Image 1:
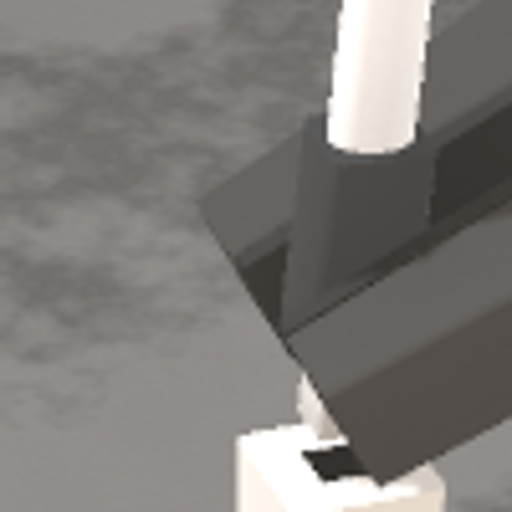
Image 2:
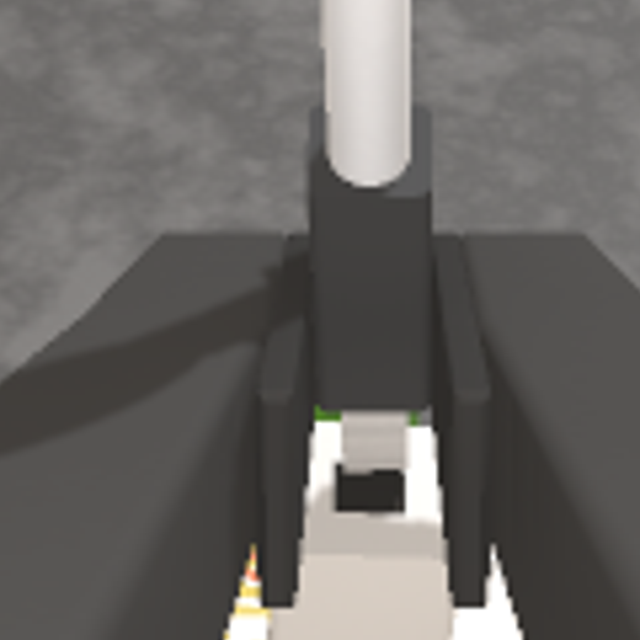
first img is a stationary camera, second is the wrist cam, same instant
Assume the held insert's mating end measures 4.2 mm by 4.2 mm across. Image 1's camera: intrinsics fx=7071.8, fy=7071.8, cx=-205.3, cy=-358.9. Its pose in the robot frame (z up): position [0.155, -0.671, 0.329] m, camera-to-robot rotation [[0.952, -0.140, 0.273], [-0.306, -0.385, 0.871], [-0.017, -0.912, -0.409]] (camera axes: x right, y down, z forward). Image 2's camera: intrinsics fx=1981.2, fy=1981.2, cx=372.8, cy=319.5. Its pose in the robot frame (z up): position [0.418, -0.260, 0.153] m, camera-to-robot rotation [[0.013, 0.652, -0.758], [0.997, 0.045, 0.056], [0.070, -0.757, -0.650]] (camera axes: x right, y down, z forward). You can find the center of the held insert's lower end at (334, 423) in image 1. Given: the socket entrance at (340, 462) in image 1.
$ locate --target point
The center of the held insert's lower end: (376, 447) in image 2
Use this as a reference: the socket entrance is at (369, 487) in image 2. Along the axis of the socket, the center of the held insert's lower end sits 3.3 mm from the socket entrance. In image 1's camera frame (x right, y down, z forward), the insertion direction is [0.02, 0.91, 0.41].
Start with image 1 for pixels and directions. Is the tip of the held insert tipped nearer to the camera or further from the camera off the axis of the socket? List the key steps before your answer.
If it were straight, the held insert would be seen about 60° from end-on
It's seen about 56° from end-on
Its tail end leans 60 - 56 = 4° nearer to the camera, so its tip points further from the camera
Answer: Further
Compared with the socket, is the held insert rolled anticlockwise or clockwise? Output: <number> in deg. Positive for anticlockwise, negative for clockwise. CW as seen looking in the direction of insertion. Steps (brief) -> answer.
Across its tip, its midline runs from (307, 426) to (361, 420)
Matched to the socket, that would run from (307, 426) to (360, 419)
So it's rolled about 1° clockwise
Answer: -1
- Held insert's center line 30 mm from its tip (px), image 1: (378, 74)
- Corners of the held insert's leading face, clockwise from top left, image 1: (297, 410), (350, 404), (371, 436), (317, 442)
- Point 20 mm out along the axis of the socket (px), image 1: (344, 224)
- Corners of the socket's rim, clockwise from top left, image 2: (335, 462), (402, 465), (403, 513), (335, 511)
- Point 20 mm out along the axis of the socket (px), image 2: (392, 250)
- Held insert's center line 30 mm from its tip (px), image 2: (368, 75)
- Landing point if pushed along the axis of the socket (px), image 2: (372, 483)
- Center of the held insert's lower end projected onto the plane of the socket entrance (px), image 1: (333, 461)
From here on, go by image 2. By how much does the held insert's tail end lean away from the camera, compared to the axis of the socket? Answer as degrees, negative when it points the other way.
-4
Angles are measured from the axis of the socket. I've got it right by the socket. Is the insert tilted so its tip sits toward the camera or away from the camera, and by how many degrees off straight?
Tip away from the camera, 4°
